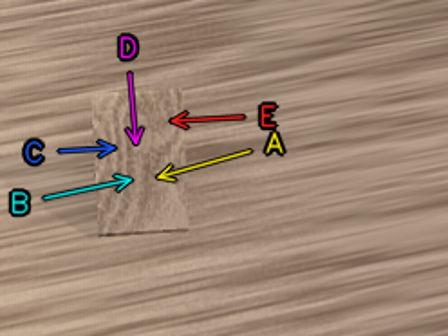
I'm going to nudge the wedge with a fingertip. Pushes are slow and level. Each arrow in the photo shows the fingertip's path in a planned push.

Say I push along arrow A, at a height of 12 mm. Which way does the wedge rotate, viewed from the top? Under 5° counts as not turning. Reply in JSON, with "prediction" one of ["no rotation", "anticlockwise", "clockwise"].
{"prediction": "clockwise"}
